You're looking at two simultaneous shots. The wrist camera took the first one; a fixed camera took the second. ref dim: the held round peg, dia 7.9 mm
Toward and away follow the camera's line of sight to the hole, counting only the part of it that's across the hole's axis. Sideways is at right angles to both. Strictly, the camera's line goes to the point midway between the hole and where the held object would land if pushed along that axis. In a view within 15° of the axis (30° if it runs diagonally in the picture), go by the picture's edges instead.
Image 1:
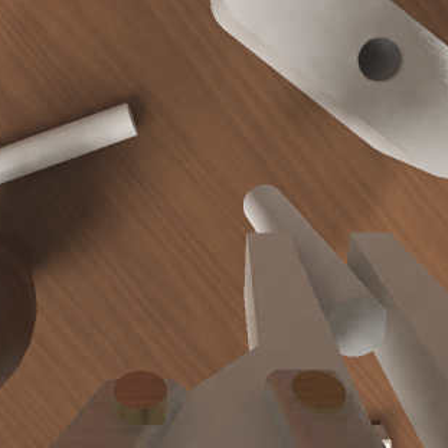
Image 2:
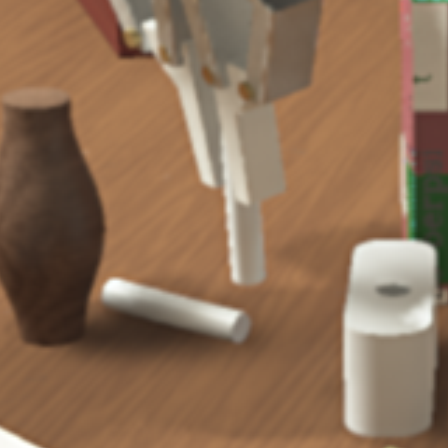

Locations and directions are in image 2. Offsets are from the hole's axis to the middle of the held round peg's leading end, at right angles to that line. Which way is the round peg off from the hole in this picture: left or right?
left
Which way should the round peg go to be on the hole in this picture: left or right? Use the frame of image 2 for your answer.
right
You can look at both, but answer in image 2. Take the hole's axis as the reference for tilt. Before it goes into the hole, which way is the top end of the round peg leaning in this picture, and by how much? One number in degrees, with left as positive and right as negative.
2°
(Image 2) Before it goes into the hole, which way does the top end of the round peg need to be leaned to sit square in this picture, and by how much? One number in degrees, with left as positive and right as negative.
-2°
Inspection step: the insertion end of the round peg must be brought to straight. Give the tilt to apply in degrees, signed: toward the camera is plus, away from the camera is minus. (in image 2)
8°
